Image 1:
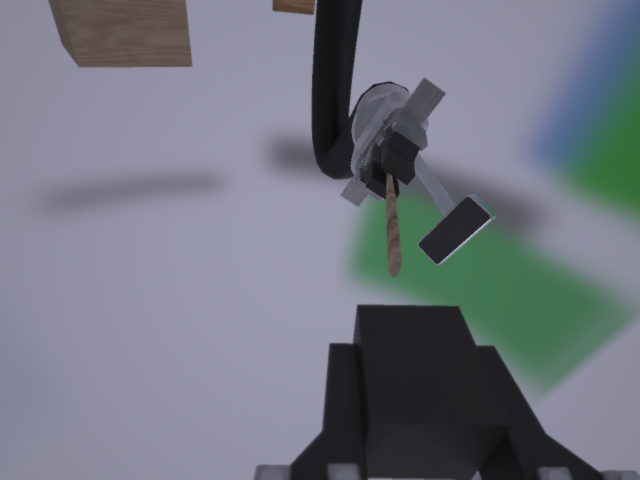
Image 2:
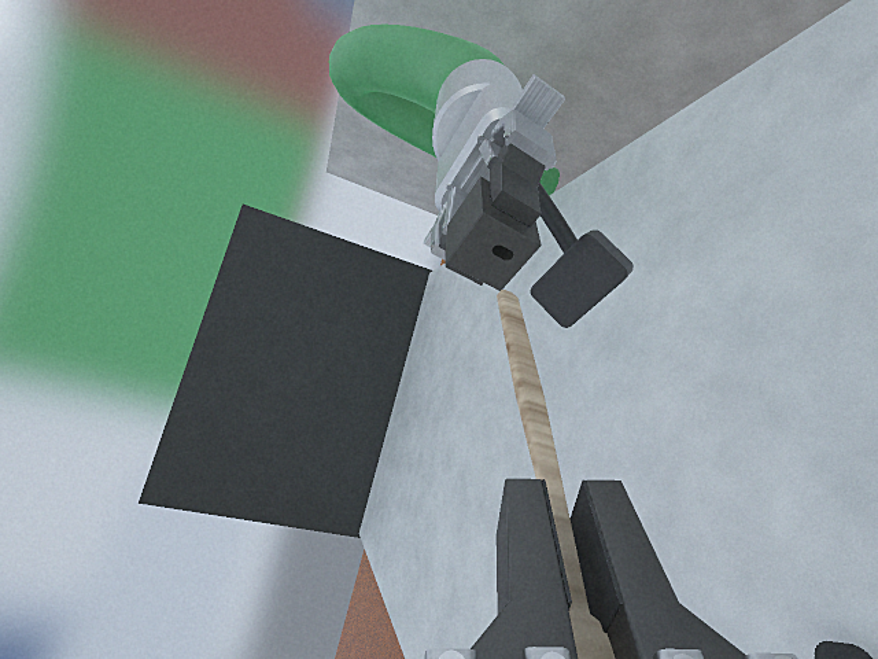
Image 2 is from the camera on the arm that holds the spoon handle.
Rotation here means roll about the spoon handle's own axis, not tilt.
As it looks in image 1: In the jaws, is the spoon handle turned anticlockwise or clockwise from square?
Anticlockwise

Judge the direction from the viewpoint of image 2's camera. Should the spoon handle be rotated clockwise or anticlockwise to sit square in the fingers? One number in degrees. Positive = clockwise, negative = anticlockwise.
-21

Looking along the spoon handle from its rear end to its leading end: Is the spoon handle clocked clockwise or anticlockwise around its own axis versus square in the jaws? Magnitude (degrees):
Clockwise, 21°
